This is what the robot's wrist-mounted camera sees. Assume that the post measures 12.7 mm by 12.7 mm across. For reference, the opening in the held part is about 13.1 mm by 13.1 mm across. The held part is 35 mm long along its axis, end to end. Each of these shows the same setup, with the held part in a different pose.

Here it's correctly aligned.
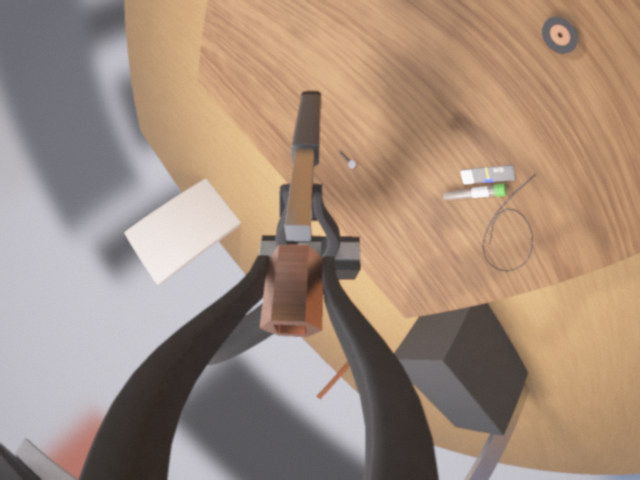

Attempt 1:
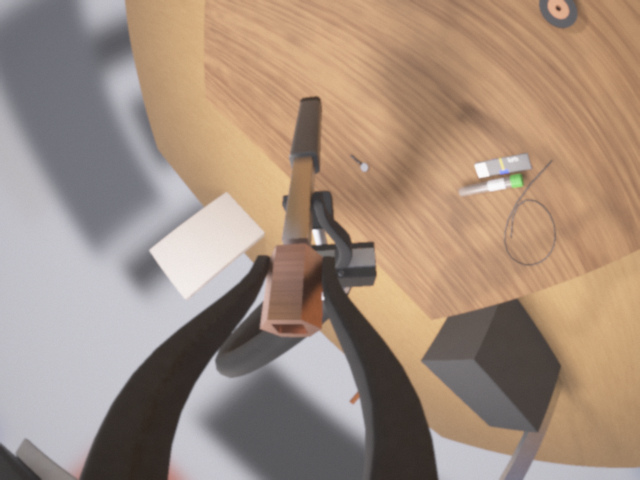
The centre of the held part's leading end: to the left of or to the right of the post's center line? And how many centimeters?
0.00 cm
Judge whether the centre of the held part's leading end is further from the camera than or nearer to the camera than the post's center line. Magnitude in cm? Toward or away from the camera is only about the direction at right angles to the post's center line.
0.01 cm further
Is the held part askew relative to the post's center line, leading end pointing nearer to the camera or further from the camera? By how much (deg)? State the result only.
0 degrees

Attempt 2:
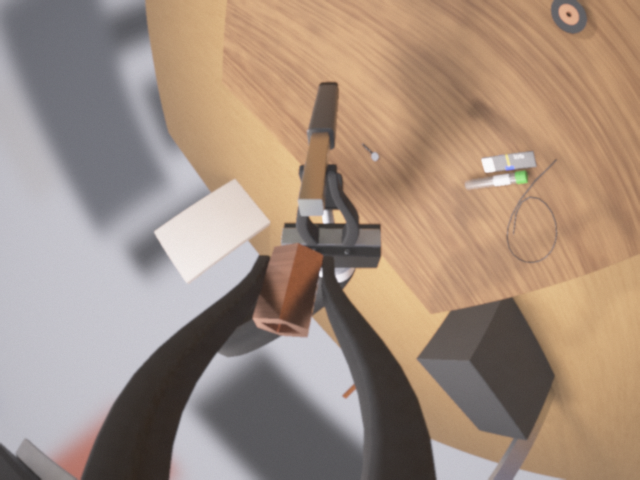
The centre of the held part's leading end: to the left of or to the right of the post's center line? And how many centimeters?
0.24 cm left
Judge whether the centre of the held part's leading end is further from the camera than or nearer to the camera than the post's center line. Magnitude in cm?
0.47 cm further
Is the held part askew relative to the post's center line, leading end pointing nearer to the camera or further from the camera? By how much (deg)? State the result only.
1 degree nearer

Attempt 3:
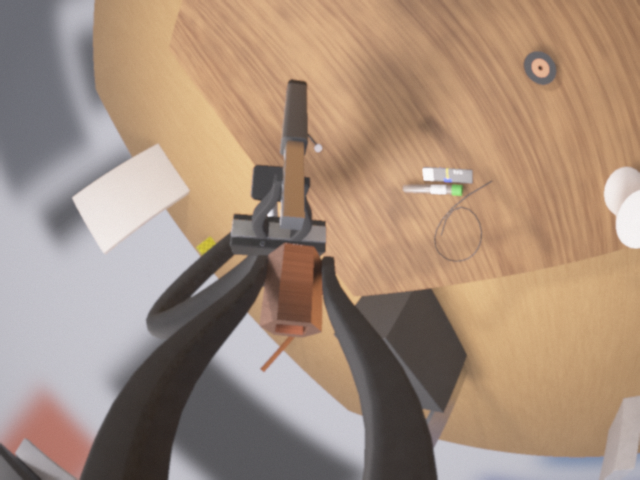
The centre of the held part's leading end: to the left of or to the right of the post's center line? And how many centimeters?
0.24 cm right
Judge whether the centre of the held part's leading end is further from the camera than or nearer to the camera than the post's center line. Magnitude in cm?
1.22 cm nearer
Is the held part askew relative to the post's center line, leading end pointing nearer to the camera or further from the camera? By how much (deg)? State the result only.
6 degrees further

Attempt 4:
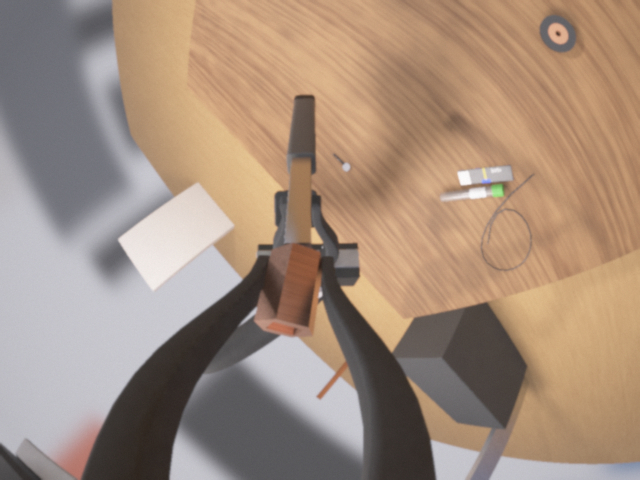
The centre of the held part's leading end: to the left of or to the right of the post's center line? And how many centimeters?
0.00 cm
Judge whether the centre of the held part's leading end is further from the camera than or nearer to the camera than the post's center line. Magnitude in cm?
0.00 cm
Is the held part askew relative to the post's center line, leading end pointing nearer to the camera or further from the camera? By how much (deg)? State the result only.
1 degree nearer

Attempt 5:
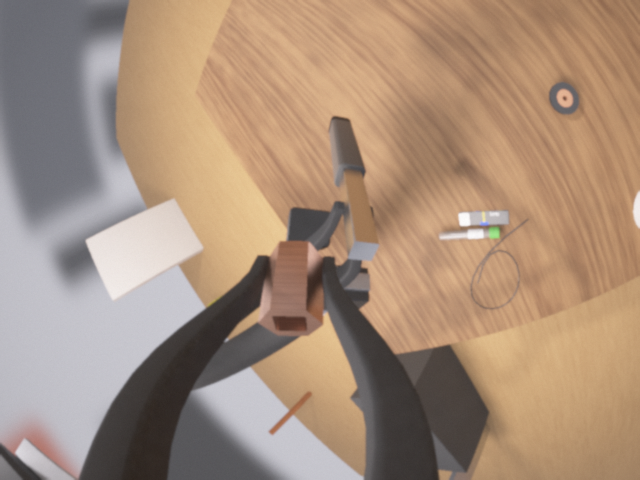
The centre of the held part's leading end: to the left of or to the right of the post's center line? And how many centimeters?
3.26 cm left
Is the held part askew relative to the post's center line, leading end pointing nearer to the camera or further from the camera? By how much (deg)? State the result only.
1 degree further

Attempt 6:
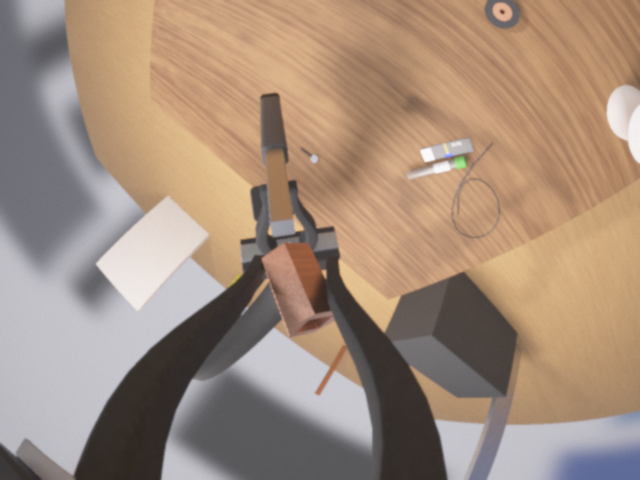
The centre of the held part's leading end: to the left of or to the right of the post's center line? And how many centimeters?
0.02 cm left
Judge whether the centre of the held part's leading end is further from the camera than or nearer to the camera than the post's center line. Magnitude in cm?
0.45 cm nearer
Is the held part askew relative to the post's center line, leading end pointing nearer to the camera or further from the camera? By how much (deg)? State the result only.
0 degrees

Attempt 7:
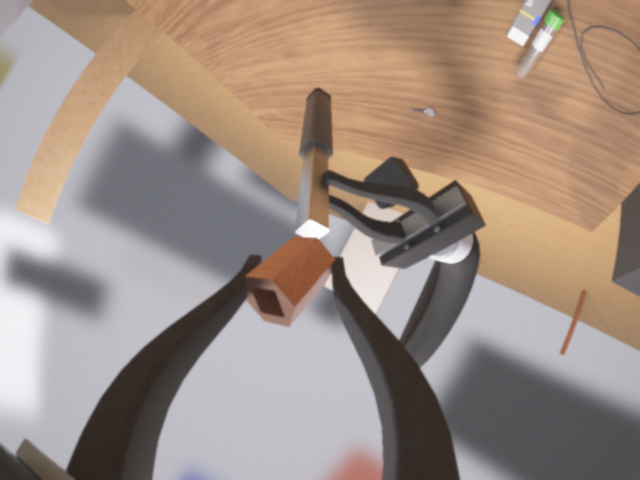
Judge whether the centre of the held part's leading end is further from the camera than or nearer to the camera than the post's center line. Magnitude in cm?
0.18 cm further
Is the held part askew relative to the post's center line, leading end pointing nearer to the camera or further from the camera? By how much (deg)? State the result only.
23 degrees further
